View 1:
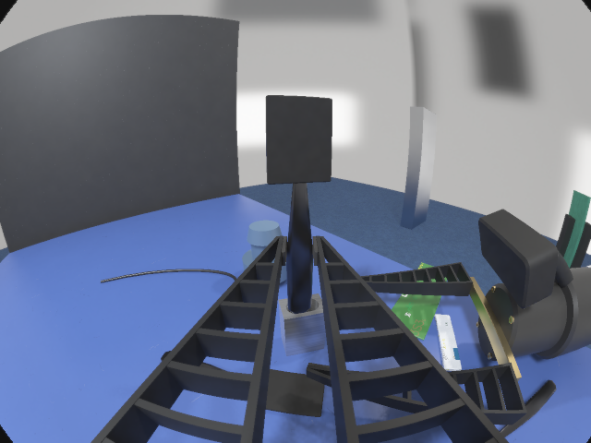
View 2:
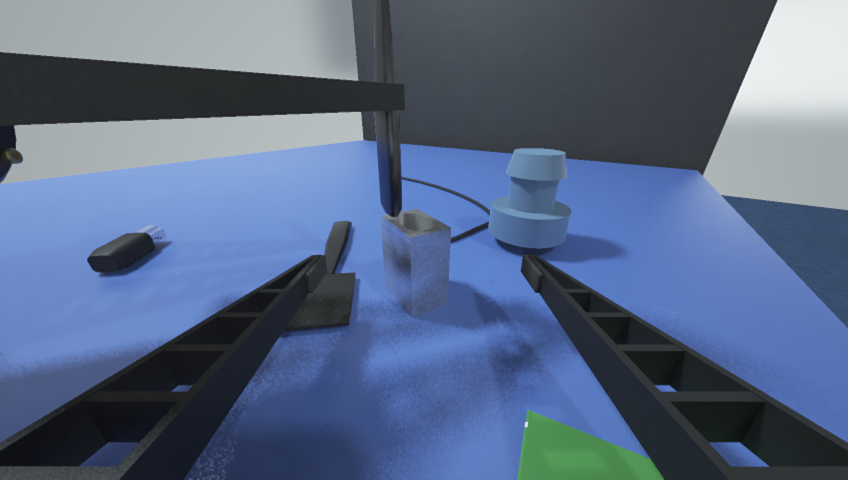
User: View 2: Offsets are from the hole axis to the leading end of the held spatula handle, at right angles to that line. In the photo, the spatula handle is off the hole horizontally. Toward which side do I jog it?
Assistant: The right side
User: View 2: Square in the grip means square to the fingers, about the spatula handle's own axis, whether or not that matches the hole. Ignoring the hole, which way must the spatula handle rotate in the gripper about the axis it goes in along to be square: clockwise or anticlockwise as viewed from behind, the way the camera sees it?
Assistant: clockwise
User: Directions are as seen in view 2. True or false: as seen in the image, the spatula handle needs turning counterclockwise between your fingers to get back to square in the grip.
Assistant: False
